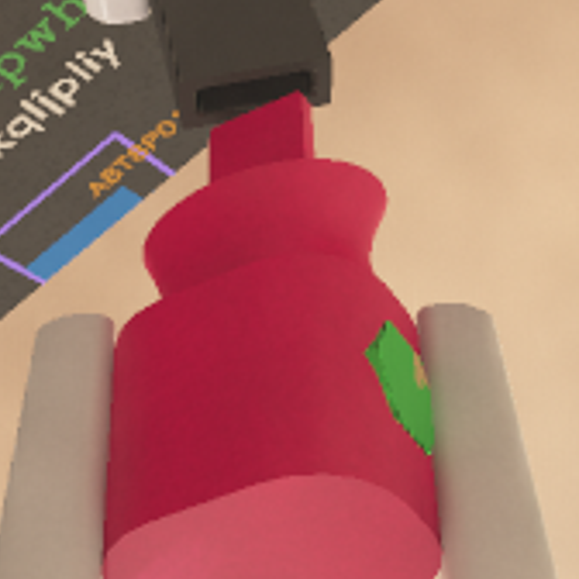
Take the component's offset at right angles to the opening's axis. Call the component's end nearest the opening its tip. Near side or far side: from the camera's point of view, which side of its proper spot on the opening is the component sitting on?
Far side

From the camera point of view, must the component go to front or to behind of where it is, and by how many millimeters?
To front, 1.8 mm

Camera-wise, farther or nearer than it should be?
Farther

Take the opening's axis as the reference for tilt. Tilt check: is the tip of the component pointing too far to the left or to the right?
right

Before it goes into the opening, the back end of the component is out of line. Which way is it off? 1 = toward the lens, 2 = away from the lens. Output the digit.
1

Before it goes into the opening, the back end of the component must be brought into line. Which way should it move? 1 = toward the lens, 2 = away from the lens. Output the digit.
2

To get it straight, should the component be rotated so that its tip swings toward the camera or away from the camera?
Toward the camera

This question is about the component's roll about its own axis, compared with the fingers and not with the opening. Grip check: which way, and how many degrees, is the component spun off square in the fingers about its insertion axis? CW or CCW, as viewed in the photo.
CCW 29°

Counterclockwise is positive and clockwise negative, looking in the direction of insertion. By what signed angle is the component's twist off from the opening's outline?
+29°

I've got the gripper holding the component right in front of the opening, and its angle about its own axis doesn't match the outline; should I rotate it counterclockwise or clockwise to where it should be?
Rotate it 29° clockwise.
